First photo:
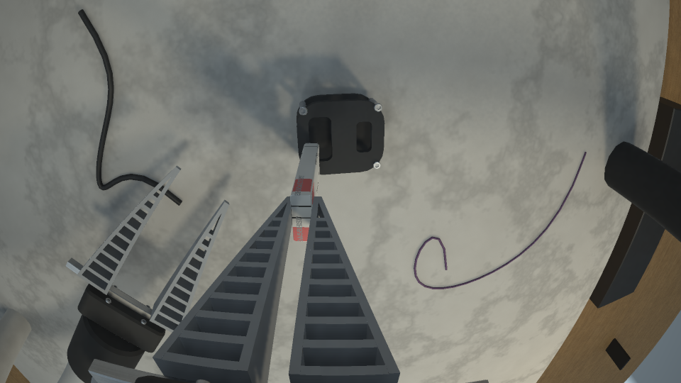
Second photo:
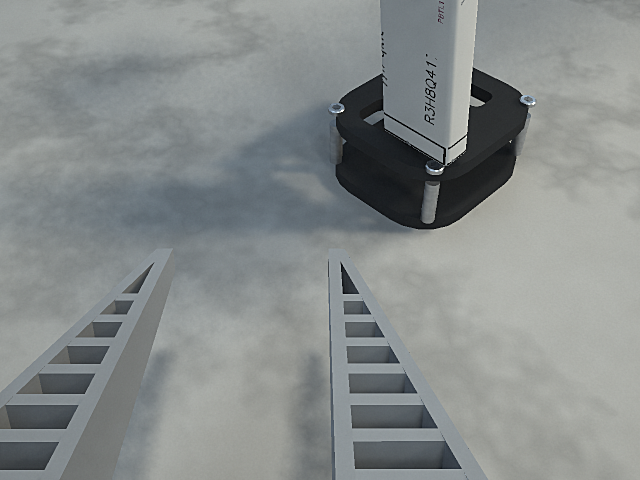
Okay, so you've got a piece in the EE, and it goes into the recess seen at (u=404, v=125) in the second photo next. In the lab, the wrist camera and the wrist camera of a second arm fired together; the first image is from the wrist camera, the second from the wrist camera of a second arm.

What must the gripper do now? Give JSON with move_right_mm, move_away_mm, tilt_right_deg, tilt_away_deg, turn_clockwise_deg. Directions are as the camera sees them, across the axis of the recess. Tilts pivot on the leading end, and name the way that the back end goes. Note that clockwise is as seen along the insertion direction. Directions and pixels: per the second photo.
{"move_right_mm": -7.3, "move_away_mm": 14.6, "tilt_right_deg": 5, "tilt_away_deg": 5, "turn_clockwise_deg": -2}
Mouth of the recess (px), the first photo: (320, 139)
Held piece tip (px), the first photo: (312, 161)
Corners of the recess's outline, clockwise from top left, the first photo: (308, 117), (331, 116), (332, 160), (310, 162)
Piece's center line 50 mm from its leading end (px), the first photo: (306, 191)
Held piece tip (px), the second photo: (424, 139)
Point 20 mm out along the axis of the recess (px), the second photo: (409, 76)
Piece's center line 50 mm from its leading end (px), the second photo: (426, 8)
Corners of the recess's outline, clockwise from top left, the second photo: (353, 114), (384, 95), (457, 136), (427, 157)
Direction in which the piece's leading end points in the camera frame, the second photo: [0.09, 0.64, 0.76]
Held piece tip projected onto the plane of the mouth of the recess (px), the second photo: (422, 152)
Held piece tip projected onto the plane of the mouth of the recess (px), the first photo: (311, 158)
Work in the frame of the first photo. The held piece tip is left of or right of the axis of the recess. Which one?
Left
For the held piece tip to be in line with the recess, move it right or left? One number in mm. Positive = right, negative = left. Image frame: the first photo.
9.2
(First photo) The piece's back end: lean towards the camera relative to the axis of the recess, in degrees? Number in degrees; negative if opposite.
1
